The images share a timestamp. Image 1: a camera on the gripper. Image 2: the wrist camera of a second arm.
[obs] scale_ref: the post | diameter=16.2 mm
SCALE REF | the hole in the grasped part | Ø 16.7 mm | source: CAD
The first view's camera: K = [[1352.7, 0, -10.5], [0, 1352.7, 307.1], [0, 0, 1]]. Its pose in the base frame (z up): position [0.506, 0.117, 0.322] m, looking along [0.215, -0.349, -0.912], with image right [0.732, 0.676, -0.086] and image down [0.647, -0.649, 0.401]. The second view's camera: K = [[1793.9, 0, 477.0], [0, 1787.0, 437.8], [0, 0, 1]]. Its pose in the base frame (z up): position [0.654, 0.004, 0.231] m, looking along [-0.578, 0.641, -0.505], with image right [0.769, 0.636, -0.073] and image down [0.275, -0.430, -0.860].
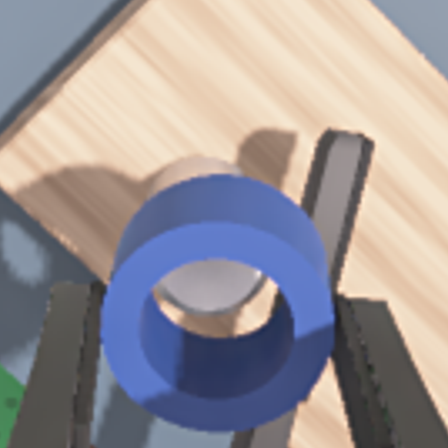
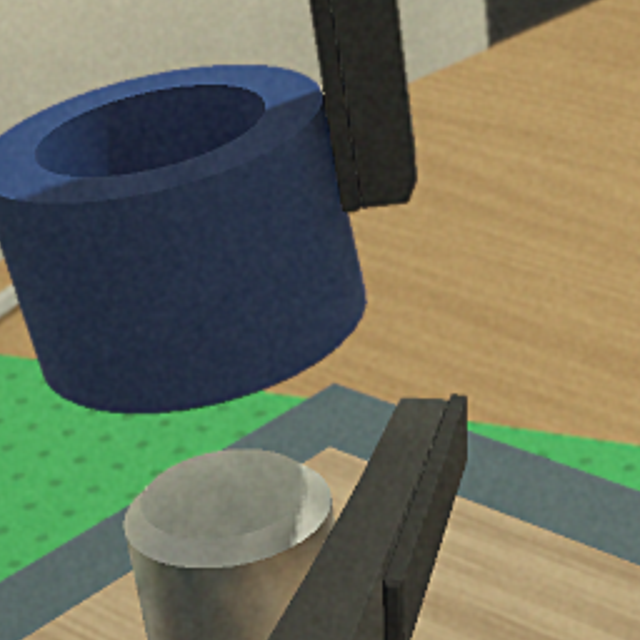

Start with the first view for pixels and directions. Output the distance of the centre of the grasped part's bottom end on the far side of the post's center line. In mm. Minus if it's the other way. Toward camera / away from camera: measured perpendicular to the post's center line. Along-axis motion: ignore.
-3.5
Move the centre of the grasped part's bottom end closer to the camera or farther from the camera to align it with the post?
farther
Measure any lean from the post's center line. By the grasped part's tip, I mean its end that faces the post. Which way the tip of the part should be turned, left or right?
It should be turned to the left.
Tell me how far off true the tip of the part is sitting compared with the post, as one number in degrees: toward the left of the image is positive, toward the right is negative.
-5.1°
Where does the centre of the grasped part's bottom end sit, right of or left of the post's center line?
right
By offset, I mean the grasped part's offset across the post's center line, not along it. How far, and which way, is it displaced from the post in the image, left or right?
0.8 mm right
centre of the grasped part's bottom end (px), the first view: (219, 273)
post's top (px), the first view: (210, 263)
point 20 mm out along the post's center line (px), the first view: (221, 328)
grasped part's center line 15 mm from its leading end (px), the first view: (216, 325)
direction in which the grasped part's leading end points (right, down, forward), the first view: [0.18, -0.40, 0.90]
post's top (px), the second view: (225, 492)
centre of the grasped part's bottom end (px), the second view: (205, 331)
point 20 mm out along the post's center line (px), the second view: (185, 257)
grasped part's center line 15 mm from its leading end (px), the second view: (155, 148)
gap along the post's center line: 12.2 mm
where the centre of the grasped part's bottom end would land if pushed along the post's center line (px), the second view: (228, 467)
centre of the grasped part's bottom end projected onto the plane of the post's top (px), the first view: (212, 237)
